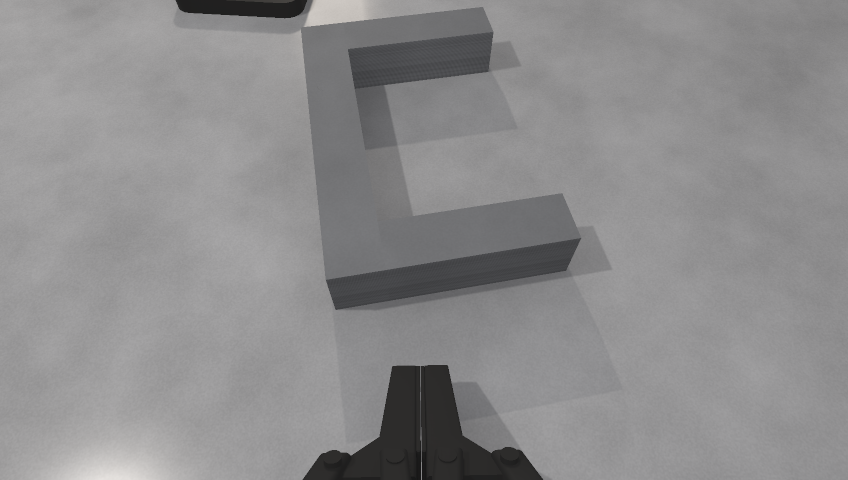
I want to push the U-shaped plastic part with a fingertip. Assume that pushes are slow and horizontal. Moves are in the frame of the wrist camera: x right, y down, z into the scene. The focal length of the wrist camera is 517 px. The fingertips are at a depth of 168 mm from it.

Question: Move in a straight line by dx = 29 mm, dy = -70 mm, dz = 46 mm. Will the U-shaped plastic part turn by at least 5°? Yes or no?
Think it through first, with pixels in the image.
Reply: The push goes from [420, 380] to [491, 180].
In the image, it goes mostly up.
The center of mass is at [391, 140].
The push's line passes right of the center of mass.
Pushing up, right of the center of mass, turns it counterclockwise.
Answer: Yes
